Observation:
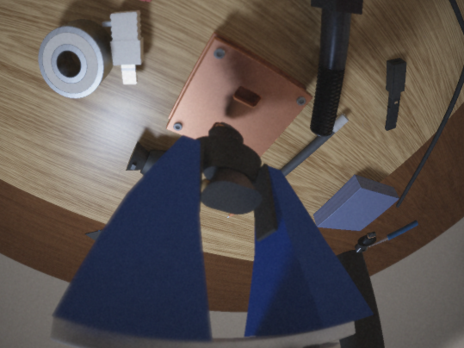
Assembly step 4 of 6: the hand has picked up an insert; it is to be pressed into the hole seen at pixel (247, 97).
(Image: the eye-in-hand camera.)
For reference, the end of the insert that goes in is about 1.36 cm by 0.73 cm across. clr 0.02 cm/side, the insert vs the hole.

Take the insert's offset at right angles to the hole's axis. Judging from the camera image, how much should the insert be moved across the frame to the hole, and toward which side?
14.7 mm toward the right
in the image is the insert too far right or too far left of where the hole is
too far left
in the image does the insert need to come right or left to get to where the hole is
right
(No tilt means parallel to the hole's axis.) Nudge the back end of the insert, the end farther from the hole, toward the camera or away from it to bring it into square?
Away from it
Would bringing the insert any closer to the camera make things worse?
No
